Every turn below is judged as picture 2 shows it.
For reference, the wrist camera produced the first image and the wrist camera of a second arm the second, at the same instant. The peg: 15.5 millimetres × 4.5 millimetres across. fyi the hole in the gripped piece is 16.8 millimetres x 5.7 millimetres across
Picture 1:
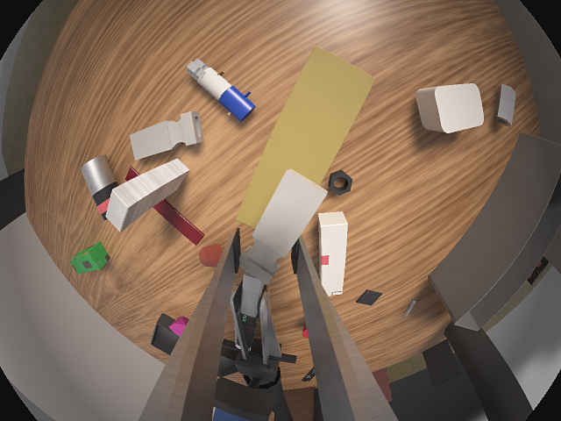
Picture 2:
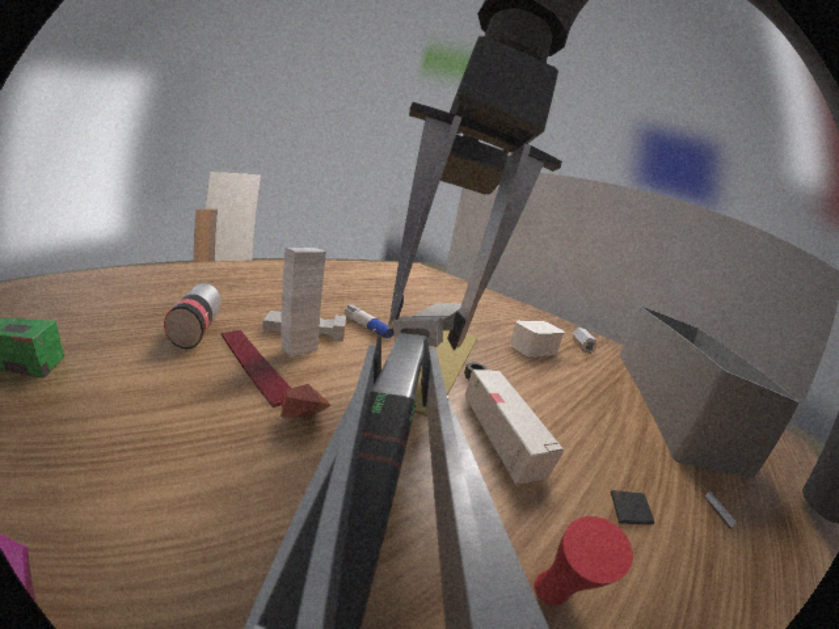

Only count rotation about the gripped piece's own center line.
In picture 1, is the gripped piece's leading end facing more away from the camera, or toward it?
Away
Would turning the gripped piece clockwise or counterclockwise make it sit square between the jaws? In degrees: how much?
Clockwise, 24°
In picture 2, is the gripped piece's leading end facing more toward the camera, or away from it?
Toward
